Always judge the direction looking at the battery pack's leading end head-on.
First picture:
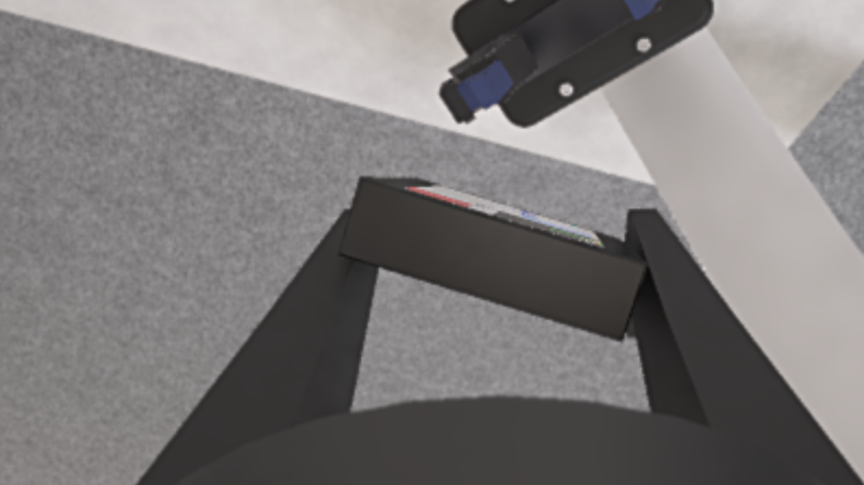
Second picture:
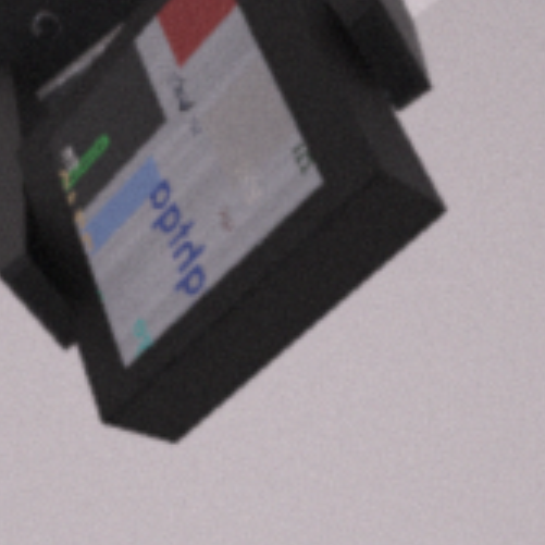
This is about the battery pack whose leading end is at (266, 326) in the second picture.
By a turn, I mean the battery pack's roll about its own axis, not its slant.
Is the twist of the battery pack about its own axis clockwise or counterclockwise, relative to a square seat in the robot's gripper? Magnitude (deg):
Counterclockwise, 17°

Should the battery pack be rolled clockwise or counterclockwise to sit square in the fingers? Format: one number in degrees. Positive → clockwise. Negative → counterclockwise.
17
